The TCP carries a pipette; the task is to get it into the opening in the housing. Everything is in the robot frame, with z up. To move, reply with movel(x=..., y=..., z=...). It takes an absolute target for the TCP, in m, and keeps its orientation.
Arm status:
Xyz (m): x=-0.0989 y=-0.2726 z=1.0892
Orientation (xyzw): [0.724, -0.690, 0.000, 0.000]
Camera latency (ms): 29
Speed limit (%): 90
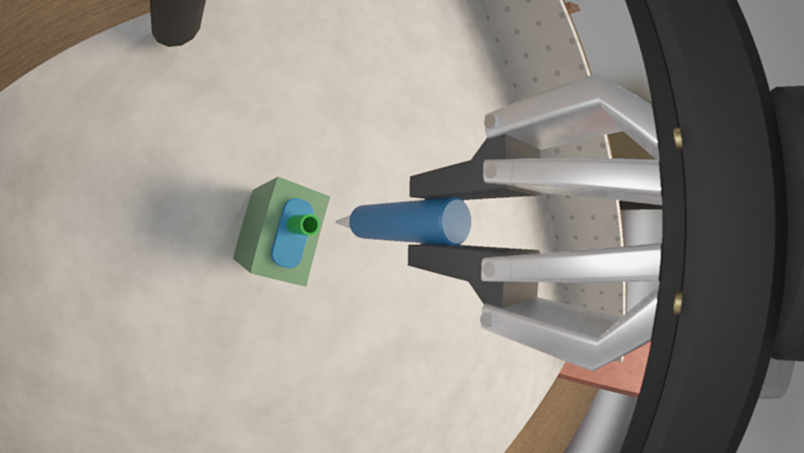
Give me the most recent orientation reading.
[0.724, -0.690, 0.000, 0.000]
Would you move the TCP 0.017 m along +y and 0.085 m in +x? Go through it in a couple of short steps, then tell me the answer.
Now at x=-0.0989 y=-0.2726 z=1.0892
Move by x=0.0850 y=0.0170 z=0.0000
x: -0.0989 + 0.0850 = -0.0139
y: -0.2726 + 0.0170 = -0.2556
z: 1.0892 + 0.0000 = 1.0892
Final answer: movel(x=-0.0139, y=-0.2556, z=1.0892)
